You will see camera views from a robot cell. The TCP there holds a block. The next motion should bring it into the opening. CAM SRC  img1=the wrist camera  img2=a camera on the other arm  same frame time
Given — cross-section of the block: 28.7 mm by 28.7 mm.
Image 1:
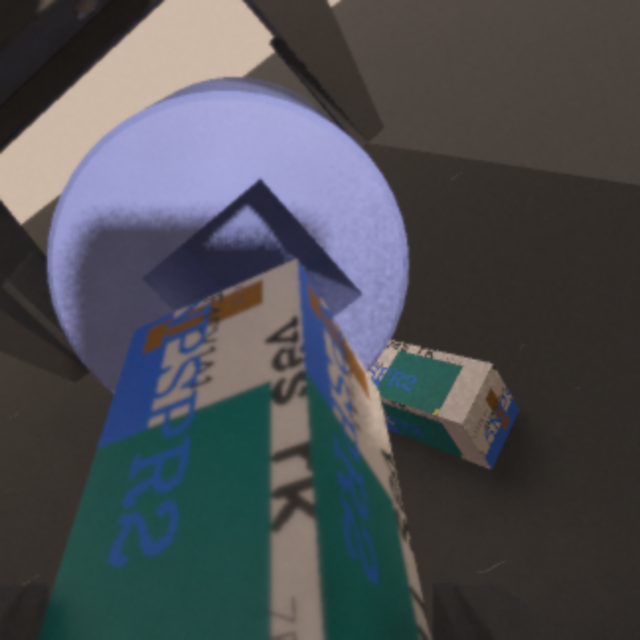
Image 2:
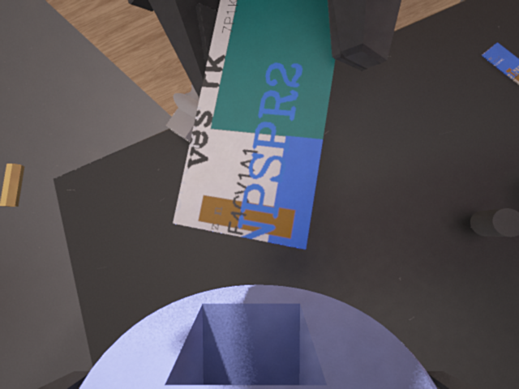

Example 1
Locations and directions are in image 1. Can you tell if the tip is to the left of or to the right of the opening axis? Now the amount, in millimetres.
1.0 mm right
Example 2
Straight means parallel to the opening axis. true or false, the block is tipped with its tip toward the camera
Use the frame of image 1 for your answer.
true
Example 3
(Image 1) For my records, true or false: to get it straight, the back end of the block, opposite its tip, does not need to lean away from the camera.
True
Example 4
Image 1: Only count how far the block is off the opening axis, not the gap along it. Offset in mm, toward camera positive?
-1.9 mm
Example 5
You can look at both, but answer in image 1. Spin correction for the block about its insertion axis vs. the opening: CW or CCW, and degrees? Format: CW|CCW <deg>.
CCW 12.2
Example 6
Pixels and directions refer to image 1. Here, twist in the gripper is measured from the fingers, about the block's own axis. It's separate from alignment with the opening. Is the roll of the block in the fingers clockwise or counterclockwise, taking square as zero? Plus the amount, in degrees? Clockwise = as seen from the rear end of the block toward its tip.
29.2° counterclockwise
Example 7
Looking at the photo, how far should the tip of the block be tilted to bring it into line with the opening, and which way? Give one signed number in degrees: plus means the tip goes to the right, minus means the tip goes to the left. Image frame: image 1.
-1.7°
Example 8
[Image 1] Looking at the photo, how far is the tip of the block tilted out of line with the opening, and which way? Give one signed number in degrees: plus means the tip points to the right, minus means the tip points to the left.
1.7°
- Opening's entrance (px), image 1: x=252, y=286
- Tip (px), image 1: x=258, y=360
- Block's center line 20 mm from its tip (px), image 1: x=254, y=471
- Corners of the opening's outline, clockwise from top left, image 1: x=141, y=278, x=260, y=178, x=363, y=294, x=244, y=386
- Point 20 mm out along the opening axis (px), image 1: x=252, y=332
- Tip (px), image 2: x=251, y=234
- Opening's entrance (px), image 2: x=249, y=334
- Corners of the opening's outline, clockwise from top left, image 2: x=202, y=303, x=300, y=303, x=327, y=385, x=164, y=385
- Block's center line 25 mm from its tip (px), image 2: x=267, y=142
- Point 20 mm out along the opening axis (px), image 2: x=248, y=258
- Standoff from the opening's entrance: 25.8 mm
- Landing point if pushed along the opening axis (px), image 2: x=251, y=329
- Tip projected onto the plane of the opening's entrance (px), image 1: x=257, y=295
